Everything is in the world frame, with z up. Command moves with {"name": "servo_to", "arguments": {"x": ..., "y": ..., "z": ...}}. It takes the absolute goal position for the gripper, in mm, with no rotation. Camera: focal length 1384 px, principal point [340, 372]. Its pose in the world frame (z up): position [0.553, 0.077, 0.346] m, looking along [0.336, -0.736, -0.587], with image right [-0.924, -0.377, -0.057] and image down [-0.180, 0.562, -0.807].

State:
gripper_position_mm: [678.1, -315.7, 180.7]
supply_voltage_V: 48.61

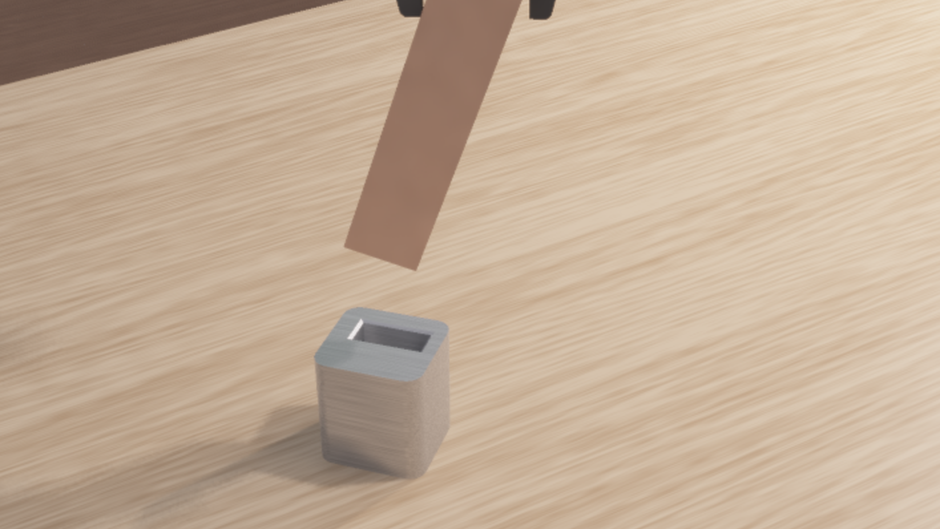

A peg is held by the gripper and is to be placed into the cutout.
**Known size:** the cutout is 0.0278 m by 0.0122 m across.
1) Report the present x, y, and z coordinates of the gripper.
[678.1, -315.7, 180.7]
